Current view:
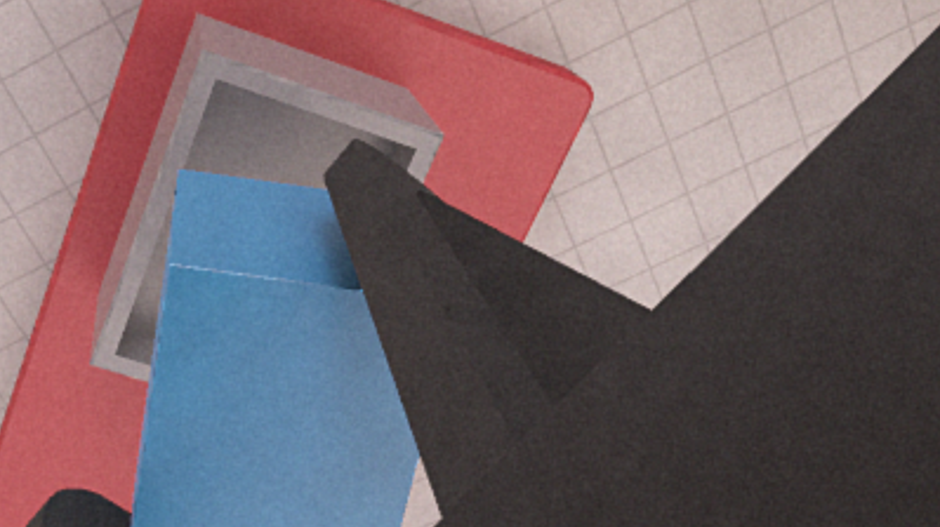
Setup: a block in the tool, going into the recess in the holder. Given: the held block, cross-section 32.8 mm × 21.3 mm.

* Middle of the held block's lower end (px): (266, 346)
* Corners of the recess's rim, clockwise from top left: (215, 78), (416, 149), (299, 411), (114, 354)
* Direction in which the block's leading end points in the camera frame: [0.01, -0.42, 0.91]
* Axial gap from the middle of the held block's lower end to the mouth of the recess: 26 mm
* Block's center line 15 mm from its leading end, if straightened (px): (280, 425)
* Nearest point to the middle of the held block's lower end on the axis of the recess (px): (281, 355)
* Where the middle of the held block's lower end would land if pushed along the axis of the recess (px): (248, 247)

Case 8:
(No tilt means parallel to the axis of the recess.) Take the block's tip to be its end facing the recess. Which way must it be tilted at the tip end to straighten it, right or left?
left

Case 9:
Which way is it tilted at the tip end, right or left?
right

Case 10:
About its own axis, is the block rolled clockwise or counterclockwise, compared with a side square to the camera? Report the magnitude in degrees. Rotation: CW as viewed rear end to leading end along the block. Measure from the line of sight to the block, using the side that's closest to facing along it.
14 degrees clockwise

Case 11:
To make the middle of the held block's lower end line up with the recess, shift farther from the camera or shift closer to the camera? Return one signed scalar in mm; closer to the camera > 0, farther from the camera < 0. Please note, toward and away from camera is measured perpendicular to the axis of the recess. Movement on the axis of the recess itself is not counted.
-1

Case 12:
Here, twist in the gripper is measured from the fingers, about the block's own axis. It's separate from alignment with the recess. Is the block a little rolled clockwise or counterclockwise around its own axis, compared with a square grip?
Counterclockwise

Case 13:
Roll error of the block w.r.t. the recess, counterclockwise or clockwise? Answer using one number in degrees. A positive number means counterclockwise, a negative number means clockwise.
12

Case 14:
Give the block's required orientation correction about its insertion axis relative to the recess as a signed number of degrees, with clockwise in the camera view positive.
12°
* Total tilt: 2 degrees
